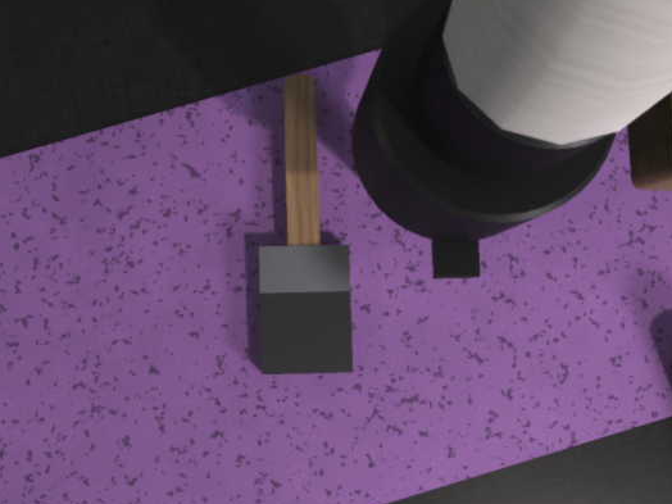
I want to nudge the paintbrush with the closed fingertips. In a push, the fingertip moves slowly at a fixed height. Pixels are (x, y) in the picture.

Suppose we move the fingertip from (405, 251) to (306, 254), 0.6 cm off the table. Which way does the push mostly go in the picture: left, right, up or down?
left

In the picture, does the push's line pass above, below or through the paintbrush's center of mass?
Through it

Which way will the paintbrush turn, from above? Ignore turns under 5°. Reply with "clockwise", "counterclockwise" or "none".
none
